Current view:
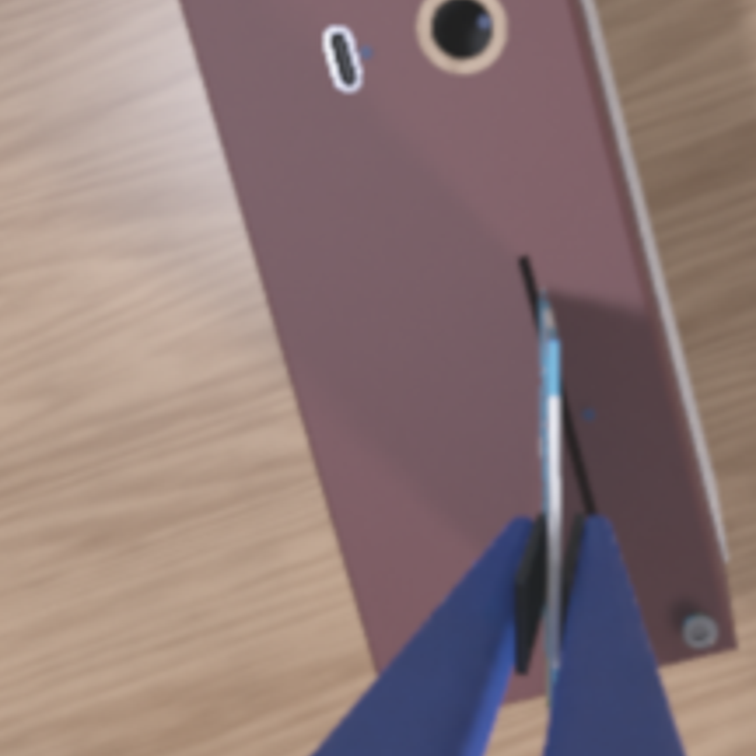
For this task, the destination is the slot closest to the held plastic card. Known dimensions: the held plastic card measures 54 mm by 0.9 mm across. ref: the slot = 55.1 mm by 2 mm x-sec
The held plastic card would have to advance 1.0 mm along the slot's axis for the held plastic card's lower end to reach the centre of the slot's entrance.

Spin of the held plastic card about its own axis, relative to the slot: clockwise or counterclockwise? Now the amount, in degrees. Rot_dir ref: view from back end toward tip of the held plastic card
Clockwise, 14°

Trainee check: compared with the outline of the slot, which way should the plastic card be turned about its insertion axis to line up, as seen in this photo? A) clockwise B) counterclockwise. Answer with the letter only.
B

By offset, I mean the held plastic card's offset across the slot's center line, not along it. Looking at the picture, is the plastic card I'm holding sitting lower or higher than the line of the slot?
lower

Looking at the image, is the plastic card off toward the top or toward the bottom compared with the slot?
It's off toward the bottom of the image.

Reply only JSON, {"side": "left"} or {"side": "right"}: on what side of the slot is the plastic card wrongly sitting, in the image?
{"side": "left"}

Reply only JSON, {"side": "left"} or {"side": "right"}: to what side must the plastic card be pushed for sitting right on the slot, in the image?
{"side": "right"}

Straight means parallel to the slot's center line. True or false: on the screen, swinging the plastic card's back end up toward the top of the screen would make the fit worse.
True

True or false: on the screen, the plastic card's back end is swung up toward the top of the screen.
True

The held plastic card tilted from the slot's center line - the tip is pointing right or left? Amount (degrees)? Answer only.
Left, 6°

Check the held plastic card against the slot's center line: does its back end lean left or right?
Right

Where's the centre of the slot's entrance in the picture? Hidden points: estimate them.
(566, 420)

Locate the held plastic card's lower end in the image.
(544, 455)

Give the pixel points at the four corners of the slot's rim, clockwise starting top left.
(517, 259), (529, 256), (613, 575), (602, 578)

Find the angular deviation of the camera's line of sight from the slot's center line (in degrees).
12°

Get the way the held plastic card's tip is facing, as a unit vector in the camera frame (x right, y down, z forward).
[-0.10, -0.10, 0.99]

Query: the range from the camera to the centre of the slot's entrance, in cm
21.0 cm

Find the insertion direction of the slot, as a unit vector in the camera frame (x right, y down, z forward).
[0.00, -0.13, 0.99]

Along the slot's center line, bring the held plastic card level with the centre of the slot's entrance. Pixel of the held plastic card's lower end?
(544, 453)

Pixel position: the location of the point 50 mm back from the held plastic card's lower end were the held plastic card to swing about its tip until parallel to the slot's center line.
(506, 542)
